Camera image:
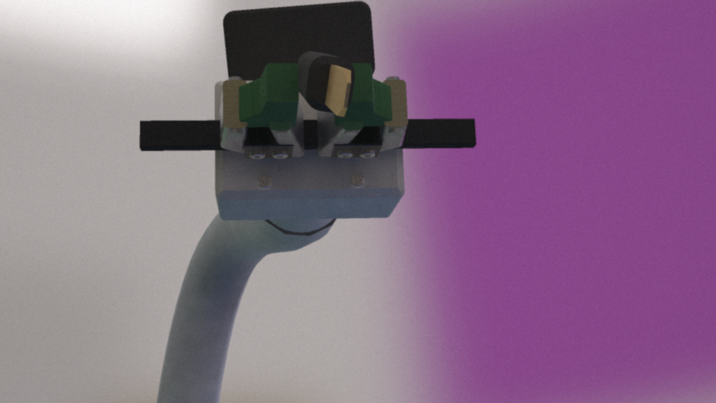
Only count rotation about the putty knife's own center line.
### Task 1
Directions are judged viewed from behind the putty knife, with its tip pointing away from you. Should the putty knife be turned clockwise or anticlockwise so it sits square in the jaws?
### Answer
clockwise

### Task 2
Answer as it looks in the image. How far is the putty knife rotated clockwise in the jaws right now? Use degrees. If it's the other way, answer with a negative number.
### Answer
8
